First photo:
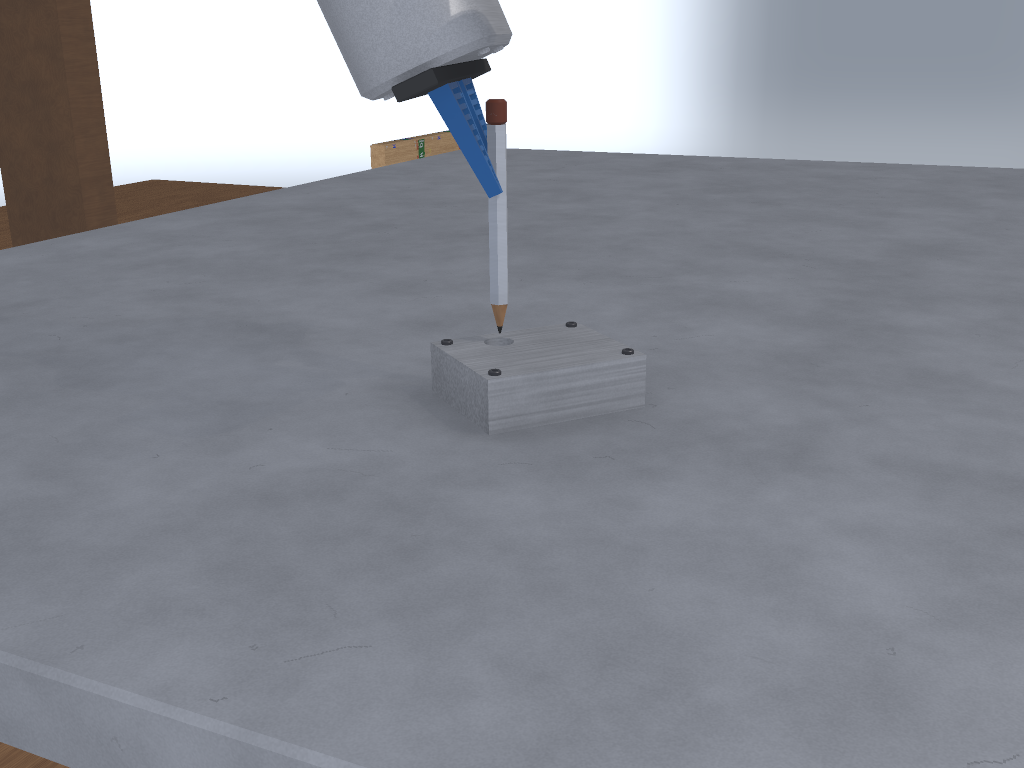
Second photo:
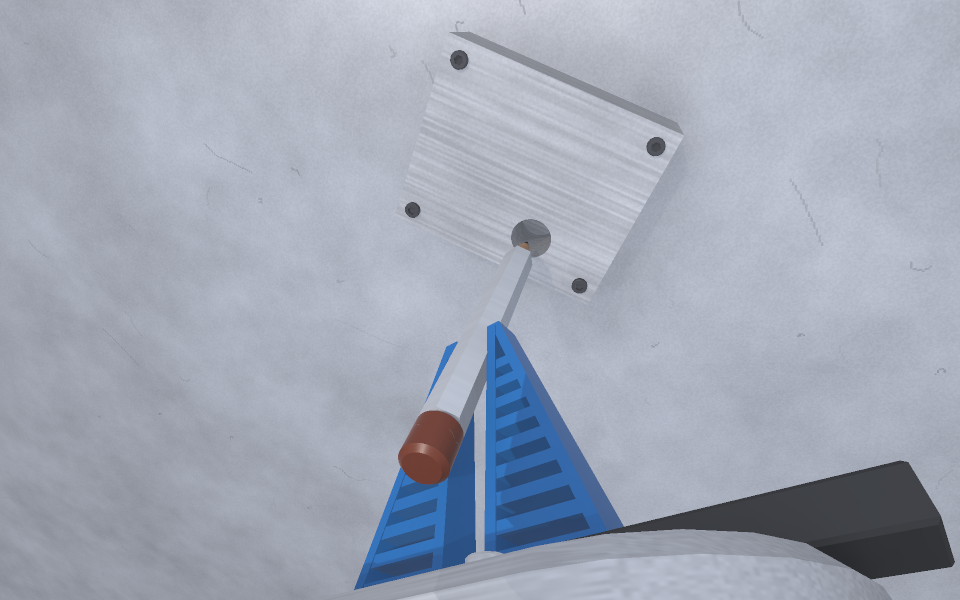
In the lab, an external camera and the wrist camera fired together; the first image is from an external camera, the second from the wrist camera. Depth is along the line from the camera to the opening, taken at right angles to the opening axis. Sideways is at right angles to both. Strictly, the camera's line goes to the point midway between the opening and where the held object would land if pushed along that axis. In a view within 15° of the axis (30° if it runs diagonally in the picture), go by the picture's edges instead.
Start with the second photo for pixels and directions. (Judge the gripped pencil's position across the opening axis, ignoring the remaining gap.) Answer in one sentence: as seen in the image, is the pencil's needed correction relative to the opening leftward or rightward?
Its needed correction is rightward.
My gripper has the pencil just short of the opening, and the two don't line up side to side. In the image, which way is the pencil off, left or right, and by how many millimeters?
Left, 0.7 mm
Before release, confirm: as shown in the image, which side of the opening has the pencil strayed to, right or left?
Left
